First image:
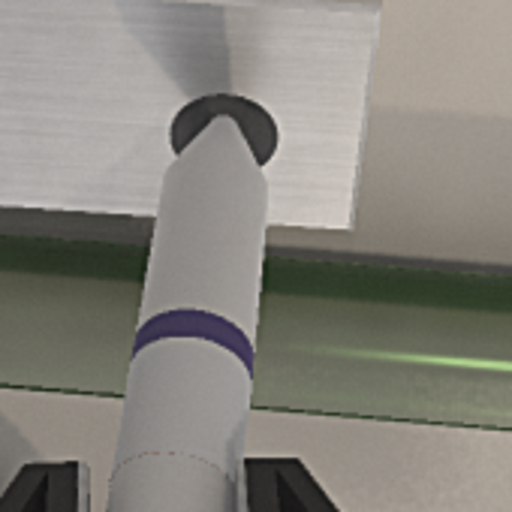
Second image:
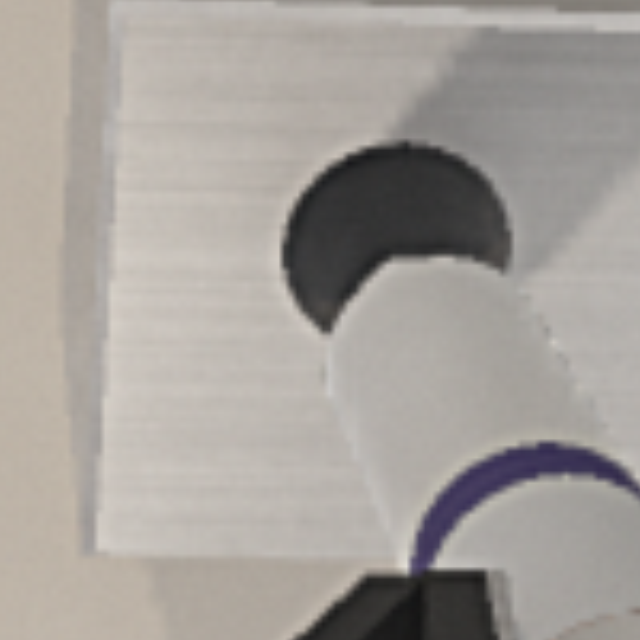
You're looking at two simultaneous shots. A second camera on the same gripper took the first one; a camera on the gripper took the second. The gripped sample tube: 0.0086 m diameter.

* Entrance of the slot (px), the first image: (223, 136)
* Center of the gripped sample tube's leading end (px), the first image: (224, 125)
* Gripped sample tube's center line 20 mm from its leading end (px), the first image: (199, 304)
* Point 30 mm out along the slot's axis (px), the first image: (217, 422)
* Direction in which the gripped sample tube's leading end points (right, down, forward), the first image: [0.14, -0.52, 0.85]
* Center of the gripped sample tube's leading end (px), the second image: (396, 284)
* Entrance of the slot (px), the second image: (396, 249)
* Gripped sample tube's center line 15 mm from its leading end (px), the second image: (476, 441)
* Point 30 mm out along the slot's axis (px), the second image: (507, 610)
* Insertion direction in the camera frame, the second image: [-0.07, -0.36, 0.93]
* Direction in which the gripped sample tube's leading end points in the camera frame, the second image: [-0.14, -0.34, 0.93]
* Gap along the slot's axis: 0.2 mm
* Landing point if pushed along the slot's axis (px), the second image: (395, 282)
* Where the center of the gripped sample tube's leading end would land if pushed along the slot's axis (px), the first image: (224, 123)
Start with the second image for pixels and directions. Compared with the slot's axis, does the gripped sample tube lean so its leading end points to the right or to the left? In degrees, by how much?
4° left
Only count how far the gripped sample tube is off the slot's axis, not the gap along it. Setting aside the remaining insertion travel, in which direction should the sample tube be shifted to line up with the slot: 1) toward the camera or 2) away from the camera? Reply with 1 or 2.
1
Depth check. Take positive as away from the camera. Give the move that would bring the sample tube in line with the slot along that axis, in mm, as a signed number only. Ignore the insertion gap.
-1.4
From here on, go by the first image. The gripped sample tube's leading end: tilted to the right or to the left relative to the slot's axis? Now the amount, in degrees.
4° right
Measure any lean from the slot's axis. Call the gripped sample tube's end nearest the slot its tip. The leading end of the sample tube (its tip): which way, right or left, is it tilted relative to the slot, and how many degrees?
Right, 4°
